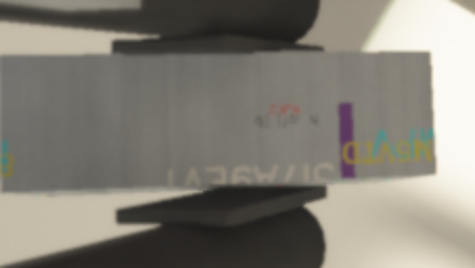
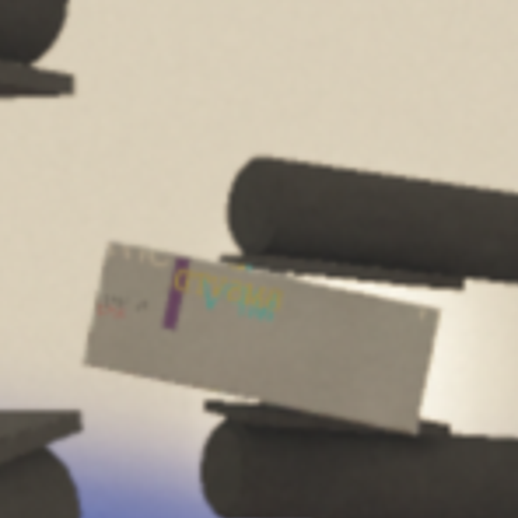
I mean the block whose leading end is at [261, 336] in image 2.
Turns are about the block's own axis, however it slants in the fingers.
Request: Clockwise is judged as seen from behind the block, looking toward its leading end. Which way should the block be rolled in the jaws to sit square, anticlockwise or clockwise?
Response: clockwise
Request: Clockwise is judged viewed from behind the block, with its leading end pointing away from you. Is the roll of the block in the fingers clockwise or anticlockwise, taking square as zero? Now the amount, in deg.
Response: anticlockwise, 6°
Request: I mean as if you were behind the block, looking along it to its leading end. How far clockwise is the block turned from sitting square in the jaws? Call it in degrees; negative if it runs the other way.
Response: -6
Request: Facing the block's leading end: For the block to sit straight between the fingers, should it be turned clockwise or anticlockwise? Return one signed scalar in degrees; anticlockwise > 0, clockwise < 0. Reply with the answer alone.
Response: 6
